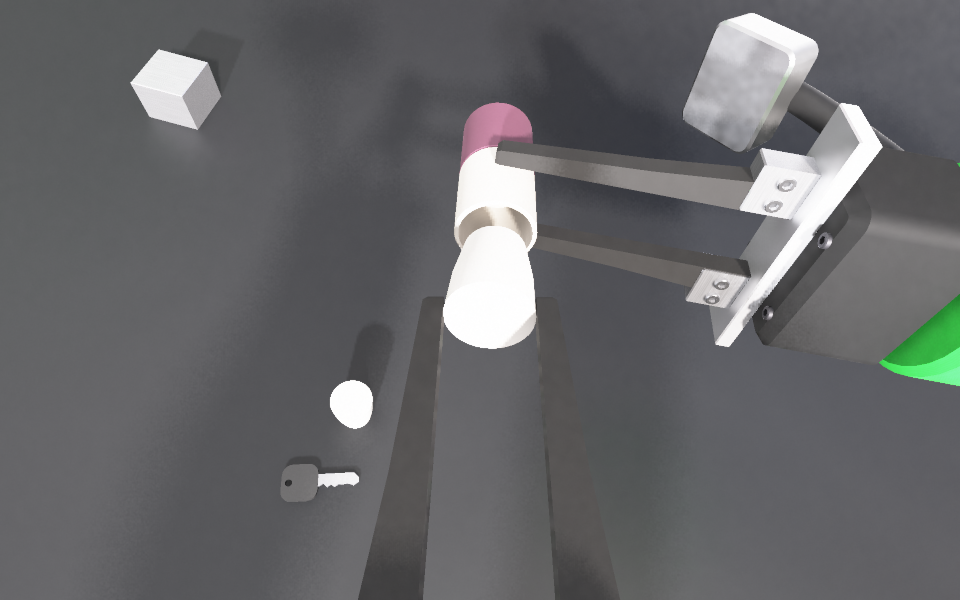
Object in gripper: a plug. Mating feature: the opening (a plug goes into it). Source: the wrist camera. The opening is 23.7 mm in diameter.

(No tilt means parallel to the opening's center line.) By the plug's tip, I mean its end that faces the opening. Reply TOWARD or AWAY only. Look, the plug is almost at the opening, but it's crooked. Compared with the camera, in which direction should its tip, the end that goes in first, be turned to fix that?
TOWARD
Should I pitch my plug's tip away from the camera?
No.
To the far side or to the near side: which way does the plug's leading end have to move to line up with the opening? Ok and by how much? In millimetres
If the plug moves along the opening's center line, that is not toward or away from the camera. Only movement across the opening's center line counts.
5.0 mm to the far side
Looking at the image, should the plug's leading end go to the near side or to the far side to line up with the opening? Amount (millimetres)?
5.0 mm to the far side
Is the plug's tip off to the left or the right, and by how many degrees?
The right, 2°
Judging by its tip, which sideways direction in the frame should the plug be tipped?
Left
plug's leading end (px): (494, 251)
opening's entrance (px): (495, 234)
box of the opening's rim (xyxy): [458, 205, 532, 260]
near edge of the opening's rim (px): (496, 205)
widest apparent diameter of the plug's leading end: 63 px
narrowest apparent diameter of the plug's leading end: 49 px
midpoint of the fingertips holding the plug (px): (489, 303)
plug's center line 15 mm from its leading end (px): (492, 285)
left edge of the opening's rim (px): (458, 233)
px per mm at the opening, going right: 3.1
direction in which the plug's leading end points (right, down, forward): [0.06, -0.68, 0.73]
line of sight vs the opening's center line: 42 degrees
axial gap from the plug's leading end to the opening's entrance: 13.0 mm
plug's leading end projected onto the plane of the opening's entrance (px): (495, 222)
